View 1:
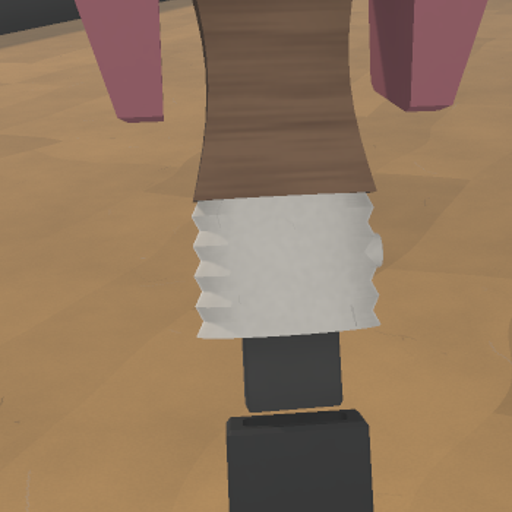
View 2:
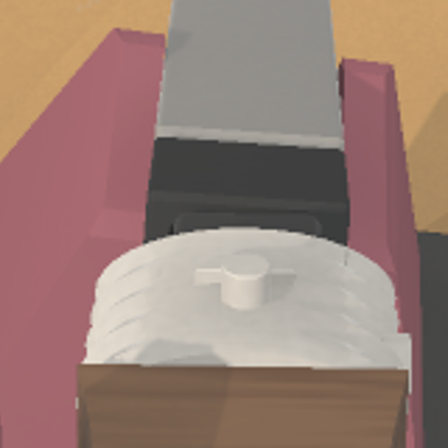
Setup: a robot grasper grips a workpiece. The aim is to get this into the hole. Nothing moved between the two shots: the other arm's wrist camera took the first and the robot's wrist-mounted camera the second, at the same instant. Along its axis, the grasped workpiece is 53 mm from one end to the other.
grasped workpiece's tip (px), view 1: [294, 406]
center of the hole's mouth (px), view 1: [295, 419]
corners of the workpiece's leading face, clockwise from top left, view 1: [247, 407], [336, 400], [341, 405], [249, 413]
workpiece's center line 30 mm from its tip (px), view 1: [276, 70]
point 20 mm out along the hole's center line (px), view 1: [284, 188]
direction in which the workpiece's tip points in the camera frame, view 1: [0.06, 0.99, -0.10]
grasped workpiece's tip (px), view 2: [247, 236]
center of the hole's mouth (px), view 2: [245, 252]
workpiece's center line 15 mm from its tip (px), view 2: [243, 381]
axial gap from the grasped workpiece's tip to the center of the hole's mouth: 0.8 mm
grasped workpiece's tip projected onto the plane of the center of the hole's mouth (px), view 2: [247, 229]
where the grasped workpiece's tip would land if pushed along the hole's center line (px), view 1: [294, 416]

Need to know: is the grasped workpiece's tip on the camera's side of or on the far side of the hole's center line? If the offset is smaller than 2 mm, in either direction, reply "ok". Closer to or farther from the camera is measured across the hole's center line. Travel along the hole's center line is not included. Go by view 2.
ok

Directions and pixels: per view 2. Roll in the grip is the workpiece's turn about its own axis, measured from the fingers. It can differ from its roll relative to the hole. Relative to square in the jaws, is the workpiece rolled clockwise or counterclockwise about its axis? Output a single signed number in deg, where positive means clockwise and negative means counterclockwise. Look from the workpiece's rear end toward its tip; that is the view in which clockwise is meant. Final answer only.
0.0

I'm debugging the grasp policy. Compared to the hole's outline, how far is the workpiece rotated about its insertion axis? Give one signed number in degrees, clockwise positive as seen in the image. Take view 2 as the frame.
-3.2°

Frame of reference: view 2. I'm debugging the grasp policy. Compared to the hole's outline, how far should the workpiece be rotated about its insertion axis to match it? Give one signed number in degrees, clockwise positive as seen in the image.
3.2°

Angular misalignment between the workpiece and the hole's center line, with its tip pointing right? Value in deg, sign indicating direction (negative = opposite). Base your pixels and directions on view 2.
0.3
